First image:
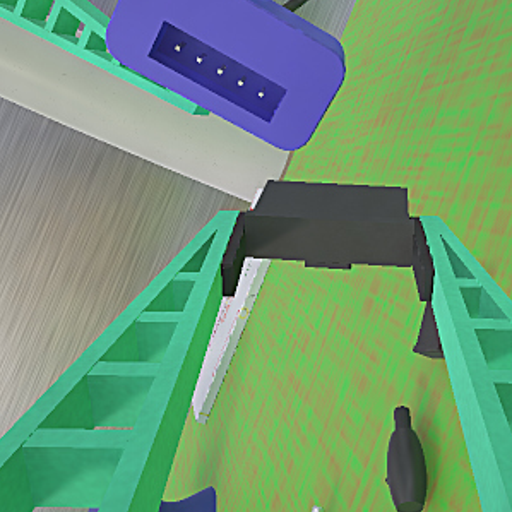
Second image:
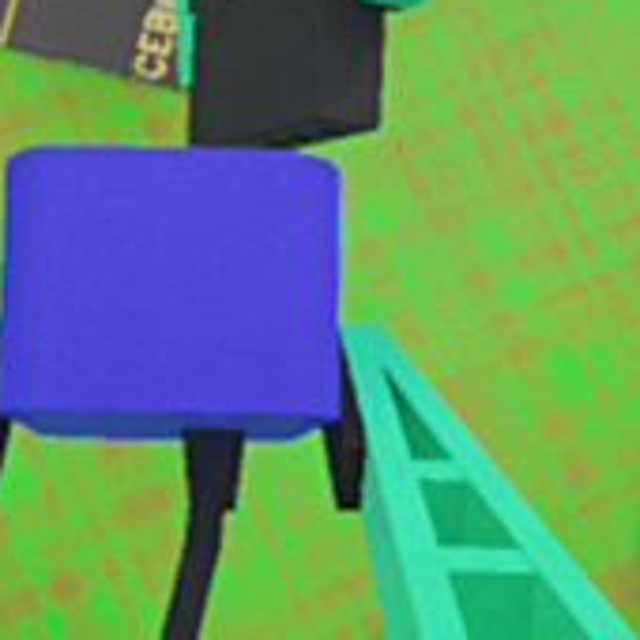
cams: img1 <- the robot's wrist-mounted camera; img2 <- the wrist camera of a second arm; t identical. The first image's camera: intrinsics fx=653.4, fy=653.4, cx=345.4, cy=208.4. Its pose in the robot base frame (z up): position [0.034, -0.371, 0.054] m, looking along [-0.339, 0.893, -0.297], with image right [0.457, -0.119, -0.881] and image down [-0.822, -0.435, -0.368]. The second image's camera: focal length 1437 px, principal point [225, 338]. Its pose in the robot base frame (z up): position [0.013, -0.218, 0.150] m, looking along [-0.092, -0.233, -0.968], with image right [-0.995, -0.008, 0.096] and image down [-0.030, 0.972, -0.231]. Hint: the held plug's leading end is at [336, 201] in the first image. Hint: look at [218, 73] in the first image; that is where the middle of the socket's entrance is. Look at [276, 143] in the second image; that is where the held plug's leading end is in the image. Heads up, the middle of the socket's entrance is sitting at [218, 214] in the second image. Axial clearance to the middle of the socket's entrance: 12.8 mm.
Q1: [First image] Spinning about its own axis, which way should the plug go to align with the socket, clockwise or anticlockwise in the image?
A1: It should go clockwise.
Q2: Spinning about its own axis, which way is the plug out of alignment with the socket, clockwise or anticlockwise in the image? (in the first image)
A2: It's out anticlockwise.
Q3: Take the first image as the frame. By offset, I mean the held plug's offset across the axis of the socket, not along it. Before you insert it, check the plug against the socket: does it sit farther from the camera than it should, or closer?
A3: Farther
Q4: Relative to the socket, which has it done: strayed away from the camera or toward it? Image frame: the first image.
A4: away
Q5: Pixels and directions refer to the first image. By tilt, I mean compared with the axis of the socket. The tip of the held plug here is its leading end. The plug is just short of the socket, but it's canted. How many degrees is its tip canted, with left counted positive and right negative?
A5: -4°
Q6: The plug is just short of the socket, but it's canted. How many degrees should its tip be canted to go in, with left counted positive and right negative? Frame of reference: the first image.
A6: +4°
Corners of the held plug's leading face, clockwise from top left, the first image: [268, 179], [407, 186], [404, 222], [268, 214]
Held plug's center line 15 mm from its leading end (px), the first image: [329, 237]
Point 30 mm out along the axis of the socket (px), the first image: [182, 116]
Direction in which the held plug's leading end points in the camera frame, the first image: [0.06, -0.38, 0.92]
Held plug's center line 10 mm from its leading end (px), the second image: [282, 40]
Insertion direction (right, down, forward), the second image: [-0.02, 0.99, -0.11]
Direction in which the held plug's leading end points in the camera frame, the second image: [-0.06, 1.00, -0.05]
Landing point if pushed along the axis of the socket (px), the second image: [274, 276]
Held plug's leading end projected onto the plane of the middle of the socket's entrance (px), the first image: [336, 175]
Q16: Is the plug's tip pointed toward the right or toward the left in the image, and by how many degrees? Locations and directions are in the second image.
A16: Toward the left, 2°
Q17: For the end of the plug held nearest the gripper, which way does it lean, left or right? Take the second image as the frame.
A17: right
